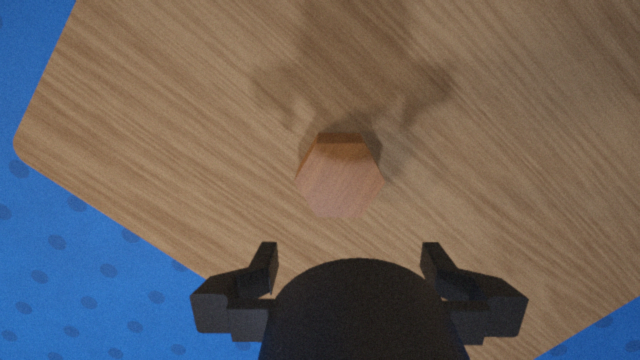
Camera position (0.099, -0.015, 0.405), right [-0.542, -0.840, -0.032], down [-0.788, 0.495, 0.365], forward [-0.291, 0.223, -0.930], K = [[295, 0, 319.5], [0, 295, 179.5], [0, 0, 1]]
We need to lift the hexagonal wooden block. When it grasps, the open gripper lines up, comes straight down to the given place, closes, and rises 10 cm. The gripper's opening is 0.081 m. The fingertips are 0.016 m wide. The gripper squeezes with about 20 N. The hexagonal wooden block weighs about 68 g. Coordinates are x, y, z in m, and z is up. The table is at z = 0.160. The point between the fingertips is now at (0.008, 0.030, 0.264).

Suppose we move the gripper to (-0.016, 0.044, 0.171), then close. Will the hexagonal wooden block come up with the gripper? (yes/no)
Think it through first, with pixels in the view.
Open fingertips: (297, 218) and (387, 218)
Their height above the table: 0.011 m
Way in: clear.
Between the pads: nothing. They close 0.007 m to the side of it.
Answer: no

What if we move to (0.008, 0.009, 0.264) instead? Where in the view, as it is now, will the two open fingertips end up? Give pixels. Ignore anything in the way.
(307, 237) and (454, 238)

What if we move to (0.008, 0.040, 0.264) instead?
(263, 261) and (404, 262)
